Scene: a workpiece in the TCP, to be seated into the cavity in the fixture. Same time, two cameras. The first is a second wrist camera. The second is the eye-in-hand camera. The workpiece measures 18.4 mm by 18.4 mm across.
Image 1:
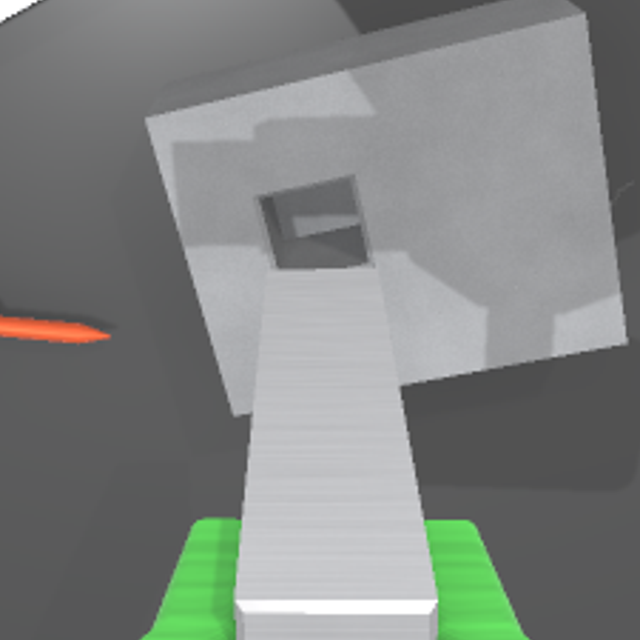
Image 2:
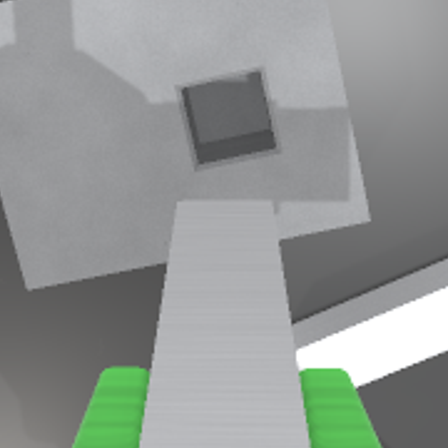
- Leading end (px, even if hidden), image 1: (323, 317)
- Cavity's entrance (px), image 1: (314, 233)
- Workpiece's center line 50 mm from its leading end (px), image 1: (329, 480)
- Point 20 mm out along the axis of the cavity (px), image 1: (314, 268)
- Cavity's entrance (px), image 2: (228, 119)
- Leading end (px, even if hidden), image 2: (225, 242)
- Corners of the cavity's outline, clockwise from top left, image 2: (180, 89), (260, 71), (277, 149), (198, 166)
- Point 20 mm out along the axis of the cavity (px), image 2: (229, 134)
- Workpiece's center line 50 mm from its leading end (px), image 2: (225, 372)
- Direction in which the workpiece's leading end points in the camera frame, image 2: [0.09, -0.26, 0.96]
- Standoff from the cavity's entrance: 67 mm
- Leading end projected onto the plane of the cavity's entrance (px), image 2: (223, 161)
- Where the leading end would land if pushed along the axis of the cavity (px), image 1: (321, 186)
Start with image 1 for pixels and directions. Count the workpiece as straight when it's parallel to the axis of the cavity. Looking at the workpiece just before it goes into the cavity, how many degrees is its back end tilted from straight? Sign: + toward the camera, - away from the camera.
+3°
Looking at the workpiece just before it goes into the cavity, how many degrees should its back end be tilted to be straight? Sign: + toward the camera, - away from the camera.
-3°
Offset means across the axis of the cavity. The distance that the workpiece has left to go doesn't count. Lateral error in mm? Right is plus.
2 mm
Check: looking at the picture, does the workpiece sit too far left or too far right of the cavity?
Too far right
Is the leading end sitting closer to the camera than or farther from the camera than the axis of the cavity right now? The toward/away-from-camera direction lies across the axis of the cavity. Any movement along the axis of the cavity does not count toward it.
Closer
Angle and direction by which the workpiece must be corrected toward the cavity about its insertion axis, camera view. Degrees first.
11° counterclockwise
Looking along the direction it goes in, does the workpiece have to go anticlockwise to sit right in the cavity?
Yes
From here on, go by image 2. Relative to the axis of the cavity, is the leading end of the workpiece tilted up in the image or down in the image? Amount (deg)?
Up, 3 degrees
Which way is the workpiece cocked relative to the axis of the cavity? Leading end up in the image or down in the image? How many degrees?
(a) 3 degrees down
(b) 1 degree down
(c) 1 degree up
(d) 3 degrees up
d
